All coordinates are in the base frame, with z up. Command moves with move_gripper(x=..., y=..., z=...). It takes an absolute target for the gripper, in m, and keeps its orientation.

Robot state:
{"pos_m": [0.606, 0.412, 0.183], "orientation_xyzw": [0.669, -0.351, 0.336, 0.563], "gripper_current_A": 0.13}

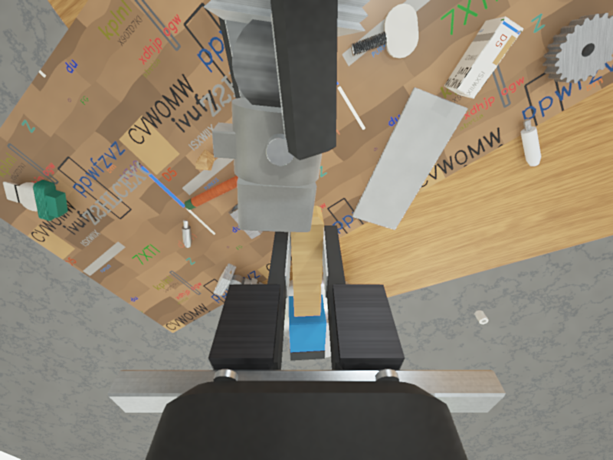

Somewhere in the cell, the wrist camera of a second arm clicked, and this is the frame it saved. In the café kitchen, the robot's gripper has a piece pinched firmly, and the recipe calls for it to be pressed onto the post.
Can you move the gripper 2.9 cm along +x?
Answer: move_gripper(x=0.635, y=0.412, z=0.183)
